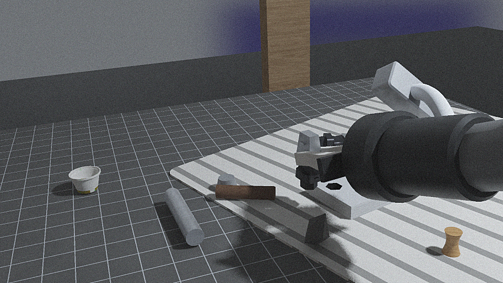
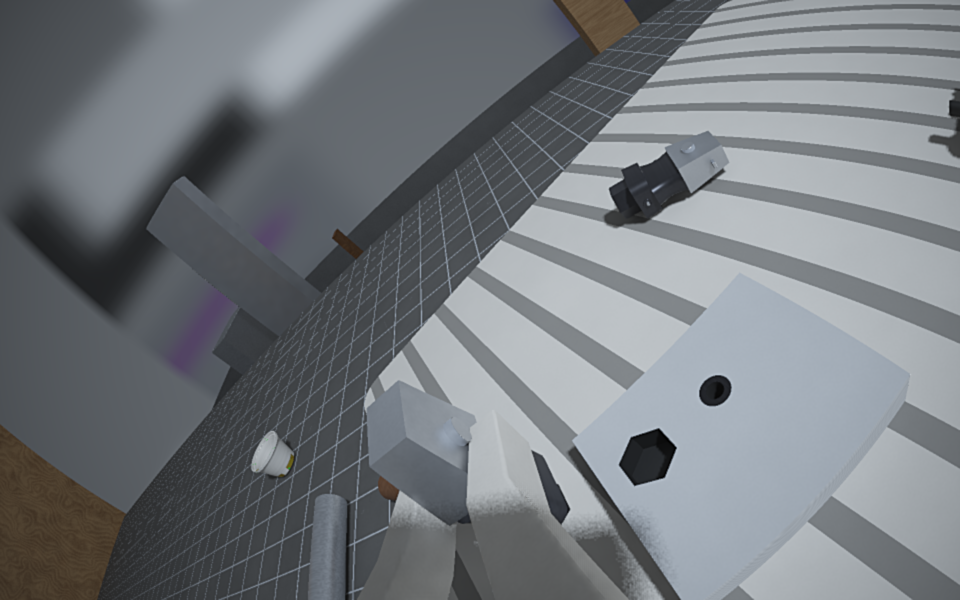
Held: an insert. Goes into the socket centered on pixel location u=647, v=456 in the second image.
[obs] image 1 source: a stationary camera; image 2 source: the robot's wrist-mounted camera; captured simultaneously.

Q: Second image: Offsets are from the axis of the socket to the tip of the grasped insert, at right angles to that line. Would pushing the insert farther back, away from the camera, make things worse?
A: Yes
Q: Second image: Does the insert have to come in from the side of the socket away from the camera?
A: Yes
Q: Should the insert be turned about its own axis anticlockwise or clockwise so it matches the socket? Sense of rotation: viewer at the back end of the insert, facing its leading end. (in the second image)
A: Anticlockwise
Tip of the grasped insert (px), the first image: (308, 186)
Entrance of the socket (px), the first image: (333, 186)
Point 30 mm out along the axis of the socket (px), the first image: (334, 161)
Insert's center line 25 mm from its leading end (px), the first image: (308, 165)
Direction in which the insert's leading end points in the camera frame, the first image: [0.04, 0.93, 0.37]
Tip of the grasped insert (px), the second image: (544, 512)
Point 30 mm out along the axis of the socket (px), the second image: (600, 413)
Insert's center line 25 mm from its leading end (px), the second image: (491, 484)
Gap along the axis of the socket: 8.6 mm
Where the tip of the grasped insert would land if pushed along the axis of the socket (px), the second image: (559, 519)
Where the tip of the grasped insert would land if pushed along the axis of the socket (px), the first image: (308, 193)
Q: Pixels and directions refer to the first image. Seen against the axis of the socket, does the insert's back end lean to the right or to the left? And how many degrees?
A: 0 degrees
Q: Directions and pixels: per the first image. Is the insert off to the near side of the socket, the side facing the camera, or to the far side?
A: near
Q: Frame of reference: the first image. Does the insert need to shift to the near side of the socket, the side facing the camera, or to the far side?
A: far
